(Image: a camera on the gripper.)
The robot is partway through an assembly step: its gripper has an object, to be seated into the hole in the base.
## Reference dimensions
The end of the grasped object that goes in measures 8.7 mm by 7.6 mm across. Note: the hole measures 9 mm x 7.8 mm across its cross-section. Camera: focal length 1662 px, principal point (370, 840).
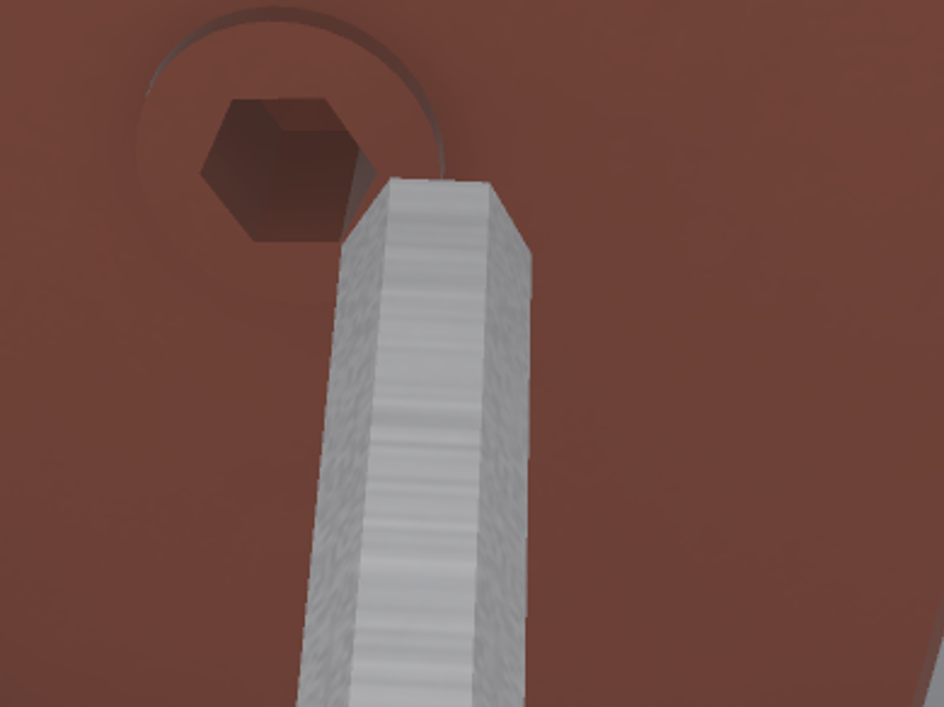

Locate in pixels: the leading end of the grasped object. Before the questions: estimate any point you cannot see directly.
(436, 241)

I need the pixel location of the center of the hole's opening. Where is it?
(287, 173)

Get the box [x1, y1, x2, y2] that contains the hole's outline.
[203, 98, 372, 242]

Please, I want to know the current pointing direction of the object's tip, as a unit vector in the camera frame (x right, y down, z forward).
[0.06, -0.86, 0.50]

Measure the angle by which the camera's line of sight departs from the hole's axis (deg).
33°

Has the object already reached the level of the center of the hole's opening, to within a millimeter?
no

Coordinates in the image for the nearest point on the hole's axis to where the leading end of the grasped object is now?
(265, 261)

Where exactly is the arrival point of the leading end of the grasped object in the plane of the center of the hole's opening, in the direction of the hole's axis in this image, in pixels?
(450, 152)

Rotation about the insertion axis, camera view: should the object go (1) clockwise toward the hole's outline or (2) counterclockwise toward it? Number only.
2

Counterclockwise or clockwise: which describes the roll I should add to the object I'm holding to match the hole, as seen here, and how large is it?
Counterclockwise, 5°.

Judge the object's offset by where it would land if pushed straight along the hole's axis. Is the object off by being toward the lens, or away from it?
Toward the lens, 3.1 mm.

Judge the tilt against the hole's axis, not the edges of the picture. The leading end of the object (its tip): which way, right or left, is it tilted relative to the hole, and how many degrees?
Left, 4°

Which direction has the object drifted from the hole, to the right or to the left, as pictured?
It has drifted to the right.

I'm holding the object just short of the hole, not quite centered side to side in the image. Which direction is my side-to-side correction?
Leftward.

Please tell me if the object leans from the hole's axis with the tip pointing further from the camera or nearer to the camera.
nearer

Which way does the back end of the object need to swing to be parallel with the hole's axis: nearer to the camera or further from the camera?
nearer
